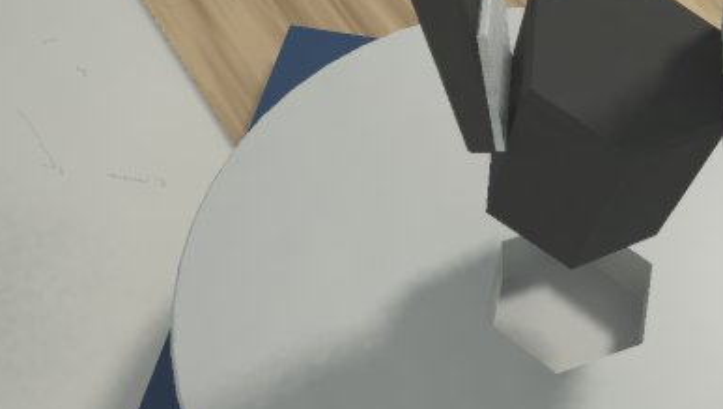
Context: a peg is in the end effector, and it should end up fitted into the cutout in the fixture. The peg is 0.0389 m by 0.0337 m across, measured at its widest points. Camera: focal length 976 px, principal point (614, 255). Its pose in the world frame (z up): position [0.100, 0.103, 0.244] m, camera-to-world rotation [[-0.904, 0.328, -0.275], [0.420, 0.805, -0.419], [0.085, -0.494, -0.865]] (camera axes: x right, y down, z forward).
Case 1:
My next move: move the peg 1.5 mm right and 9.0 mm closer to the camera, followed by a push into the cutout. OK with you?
No. Tilt the peg's back end 10 degrees left and 4 degrees farther from the camera, pivoting on its lower end. Twist it 7 degrees clockwise, as seen from its back end. Then make that move, and guide it straight in.
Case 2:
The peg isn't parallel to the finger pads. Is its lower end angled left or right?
Left
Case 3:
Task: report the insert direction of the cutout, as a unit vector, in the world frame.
[0.00, 0.00, -1.00]
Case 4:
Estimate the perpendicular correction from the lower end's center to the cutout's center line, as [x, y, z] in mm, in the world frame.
[2.9, 8.7, 0.0]
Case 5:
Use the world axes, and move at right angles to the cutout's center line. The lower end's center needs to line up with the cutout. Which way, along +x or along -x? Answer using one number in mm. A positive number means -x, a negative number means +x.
-2.9
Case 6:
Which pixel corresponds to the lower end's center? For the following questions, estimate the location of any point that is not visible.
(573, 183)
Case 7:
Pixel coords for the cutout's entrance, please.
(570, 291)
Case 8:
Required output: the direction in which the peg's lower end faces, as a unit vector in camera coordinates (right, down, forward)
[-0.25, 0.42, 0.87]
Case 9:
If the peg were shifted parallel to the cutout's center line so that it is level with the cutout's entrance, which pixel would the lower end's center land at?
(567, 255)
